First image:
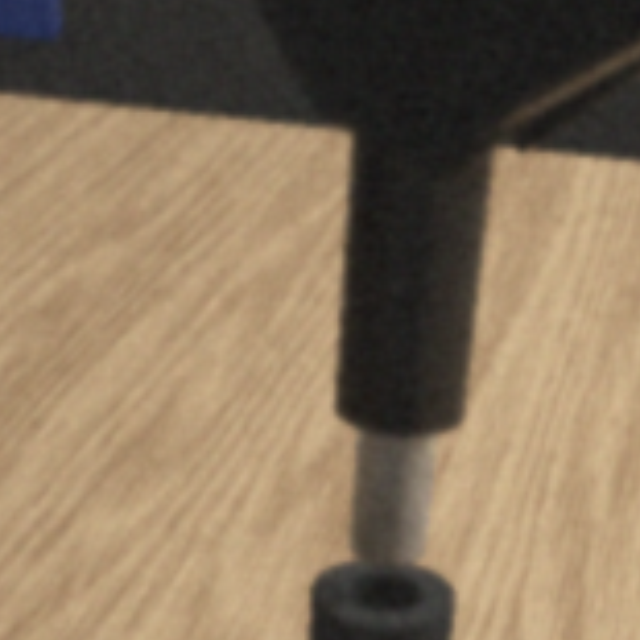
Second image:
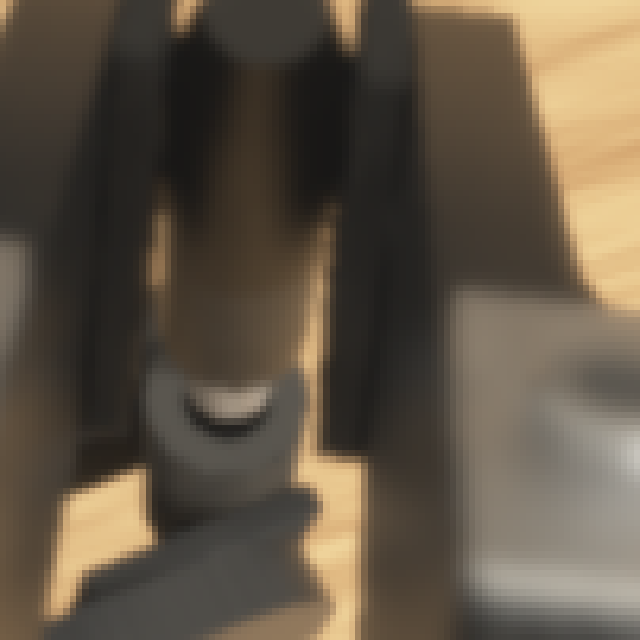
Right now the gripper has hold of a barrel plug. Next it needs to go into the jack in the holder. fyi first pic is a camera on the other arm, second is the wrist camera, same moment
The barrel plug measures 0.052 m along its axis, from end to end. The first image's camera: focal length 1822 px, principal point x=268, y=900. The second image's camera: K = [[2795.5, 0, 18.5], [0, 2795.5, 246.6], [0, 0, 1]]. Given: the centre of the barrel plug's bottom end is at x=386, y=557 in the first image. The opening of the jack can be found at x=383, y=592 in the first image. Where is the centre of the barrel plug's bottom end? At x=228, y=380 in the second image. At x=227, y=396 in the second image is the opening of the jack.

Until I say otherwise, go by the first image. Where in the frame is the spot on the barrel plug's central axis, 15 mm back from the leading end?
x=404, y=352
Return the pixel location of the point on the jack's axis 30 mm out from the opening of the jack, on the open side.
x=420, y=161
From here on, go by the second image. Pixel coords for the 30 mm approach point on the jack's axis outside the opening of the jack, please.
x=247, y=213
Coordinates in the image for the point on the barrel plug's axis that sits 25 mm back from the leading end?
x=243, y=230
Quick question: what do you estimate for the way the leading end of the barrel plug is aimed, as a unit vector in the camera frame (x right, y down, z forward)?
[0.04, 0.37, 0.93]
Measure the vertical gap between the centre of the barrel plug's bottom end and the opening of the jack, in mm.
3
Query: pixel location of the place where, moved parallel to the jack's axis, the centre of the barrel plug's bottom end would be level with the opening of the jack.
x=226, y=395
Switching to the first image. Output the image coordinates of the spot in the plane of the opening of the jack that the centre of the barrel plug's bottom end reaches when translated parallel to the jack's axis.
x=383, y=592
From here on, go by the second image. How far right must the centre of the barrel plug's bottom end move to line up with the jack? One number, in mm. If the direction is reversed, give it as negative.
0
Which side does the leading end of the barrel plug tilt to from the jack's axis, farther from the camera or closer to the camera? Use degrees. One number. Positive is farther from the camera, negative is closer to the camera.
0.4
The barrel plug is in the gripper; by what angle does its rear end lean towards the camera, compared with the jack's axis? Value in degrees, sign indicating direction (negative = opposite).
0.4
